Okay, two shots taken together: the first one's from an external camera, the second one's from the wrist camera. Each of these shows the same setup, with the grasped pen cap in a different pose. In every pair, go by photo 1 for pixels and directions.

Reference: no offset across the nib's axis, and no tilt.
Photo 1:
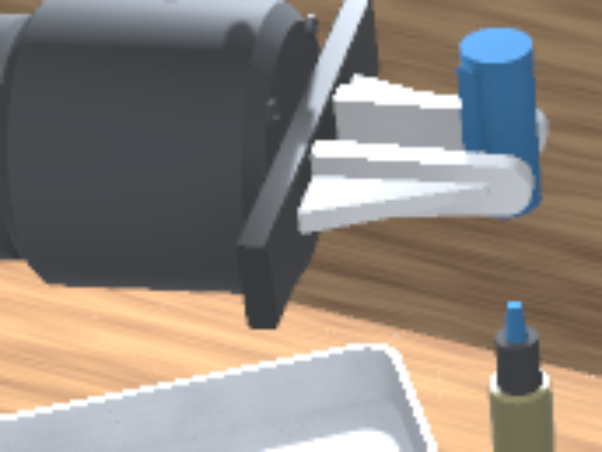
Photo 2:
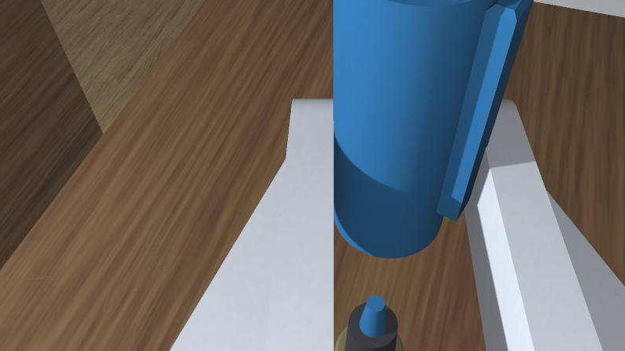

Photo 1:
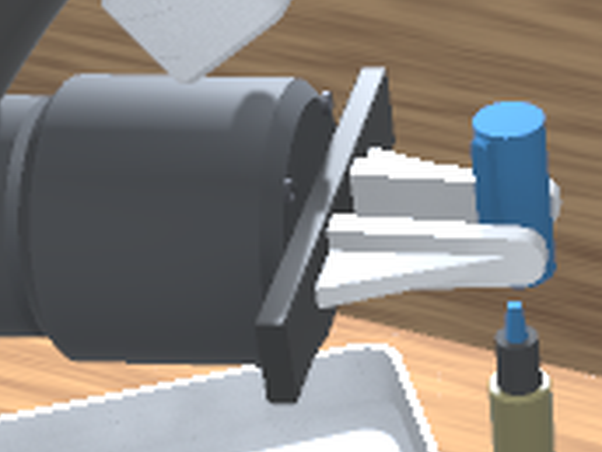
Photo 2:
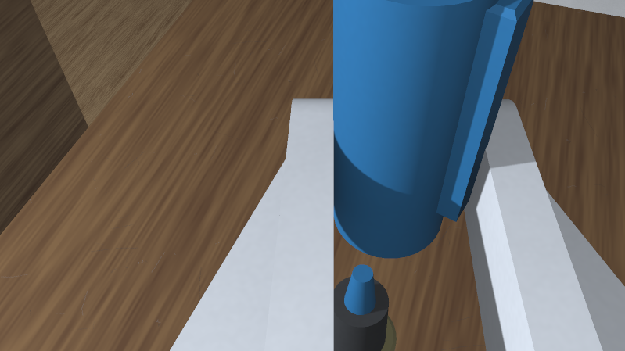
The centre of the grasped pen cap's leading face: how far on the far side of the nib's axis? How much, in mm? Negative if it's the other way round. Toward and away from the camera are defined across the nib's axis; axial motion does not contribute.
-3.2

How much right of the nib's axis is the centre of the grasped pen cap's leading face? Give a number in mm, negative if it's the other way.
2.0

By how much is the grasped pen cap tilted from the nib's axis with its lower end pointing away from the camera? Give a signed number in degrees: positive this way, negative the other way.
-1

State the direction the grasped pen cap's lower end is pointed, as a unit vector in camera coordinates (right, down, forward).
[0.02, 0.82, 0.57]

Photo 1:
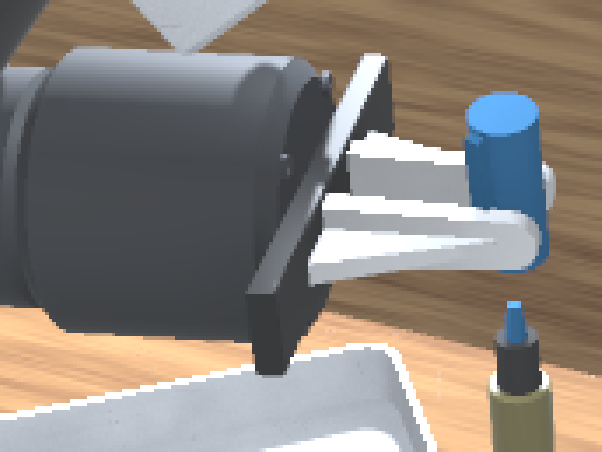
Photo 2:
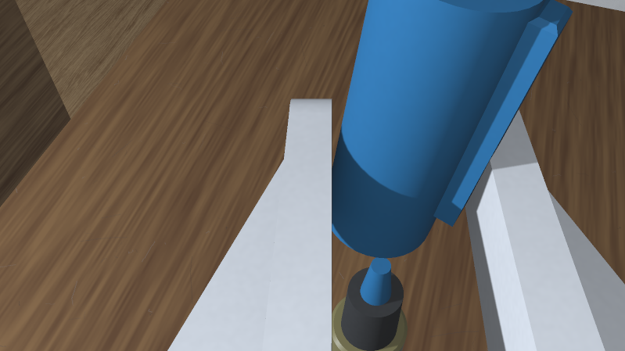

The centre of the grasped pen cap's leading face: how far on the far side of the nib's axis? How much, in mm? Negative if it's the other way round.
1.4

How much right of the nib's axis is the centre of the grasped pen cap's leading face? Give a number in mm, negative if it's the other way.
1.2

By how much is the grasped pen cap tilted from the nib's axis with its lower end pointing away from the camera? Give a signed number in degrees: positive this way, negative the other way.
6

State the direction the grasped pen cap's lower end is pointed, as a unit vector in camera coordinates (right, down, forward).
[0.01, 0.75, 0.66]

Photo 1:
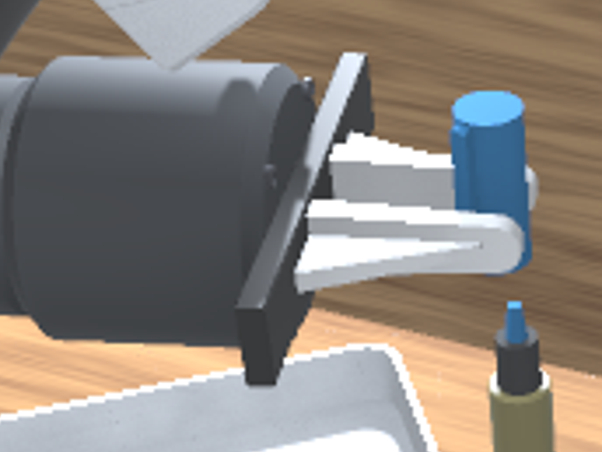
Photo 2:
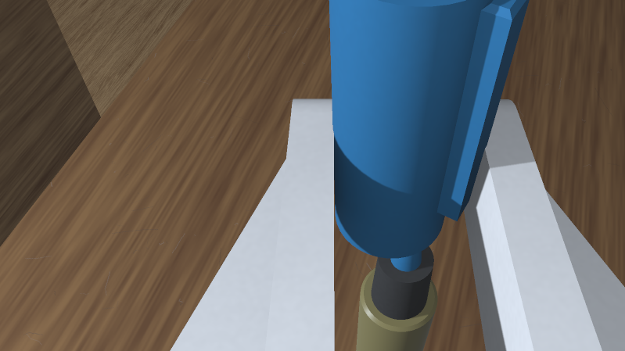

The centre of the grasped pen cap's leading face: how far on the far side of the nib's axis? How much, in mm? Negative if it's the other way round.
4.8

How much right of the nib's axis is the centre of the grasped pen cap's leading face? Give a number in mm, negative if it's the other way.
-2.6

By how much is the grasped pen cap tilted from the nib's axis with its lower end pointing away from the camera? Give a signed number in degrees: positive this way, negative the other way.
-1

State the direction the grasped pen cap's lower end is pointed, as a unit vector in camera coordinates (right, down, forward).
[0.00, 0.82, 0.57]

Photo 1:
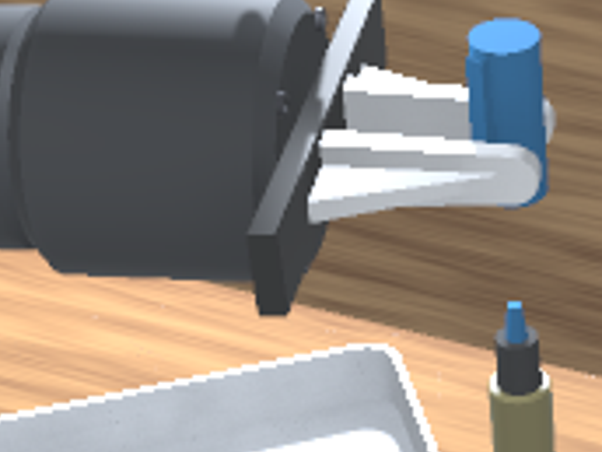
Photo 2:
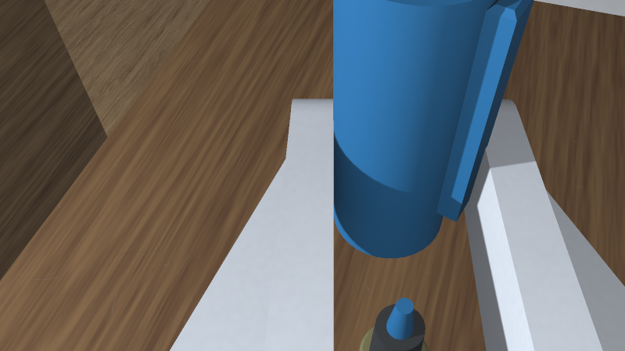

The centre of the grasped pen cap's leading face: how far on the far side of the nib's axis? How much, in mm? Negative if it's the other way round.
4.5

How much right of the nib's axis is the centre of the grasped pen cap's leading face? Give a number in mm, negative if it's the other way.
1.6

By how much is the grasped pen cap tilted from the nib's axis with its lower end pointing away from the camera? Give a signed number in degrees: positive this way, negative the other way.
0

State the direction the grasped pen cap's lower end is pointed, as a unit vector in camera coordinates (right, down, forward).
[0.00, 0.81, 0.58]
